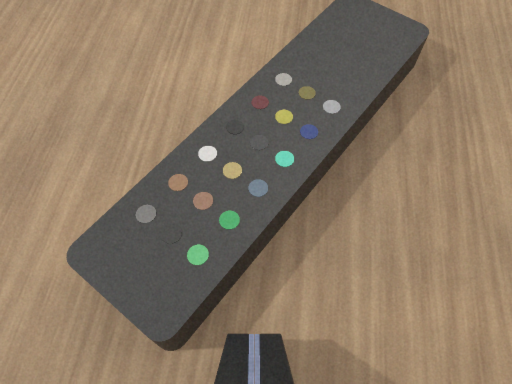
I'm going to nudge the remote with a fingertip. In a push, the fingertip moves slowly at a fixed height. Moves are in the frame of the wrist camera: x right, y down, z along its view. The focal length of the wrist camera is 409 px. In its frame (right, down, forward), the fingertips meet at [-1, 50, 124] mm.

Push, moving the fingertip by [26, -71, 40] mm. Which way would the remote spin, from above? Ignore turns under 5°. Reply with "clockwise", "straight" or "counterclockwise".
straight
